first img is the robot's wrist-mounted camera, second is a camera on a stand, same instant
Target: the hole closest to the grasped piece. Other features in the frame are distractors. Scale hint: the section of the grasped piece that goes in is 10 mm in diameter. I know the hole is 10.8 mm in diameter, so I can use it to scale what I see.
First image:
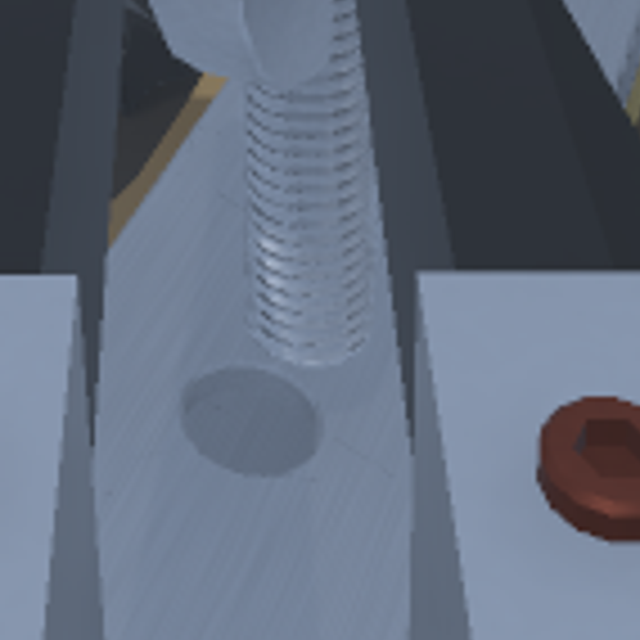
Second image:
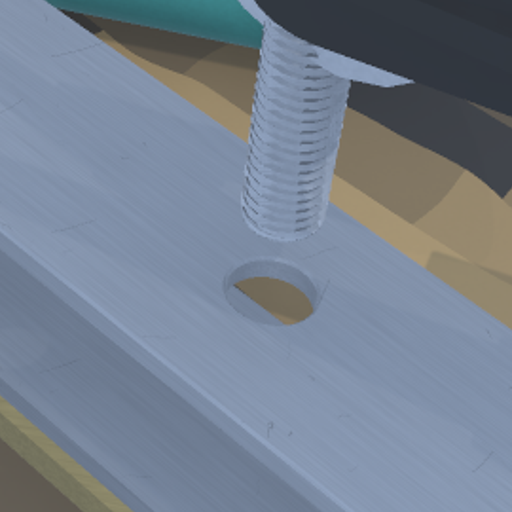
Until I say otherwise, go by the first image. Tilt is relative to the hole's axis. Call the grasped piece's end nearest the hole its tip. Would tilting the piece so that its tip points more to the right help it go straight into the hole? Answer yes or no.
no
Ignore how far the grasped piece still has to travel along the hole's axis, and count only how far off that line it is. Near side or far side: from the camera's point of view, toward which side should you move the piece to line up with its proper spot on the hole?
Near side
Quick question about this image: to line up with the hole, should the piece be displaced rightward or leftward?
It should be displaced leftward.
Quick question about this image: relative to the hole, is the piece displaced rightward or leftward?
It's displaced rightward.
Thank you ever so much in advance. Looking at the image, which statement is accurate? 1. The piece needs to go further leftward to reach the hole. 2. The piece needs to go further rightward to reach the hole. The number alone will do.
1
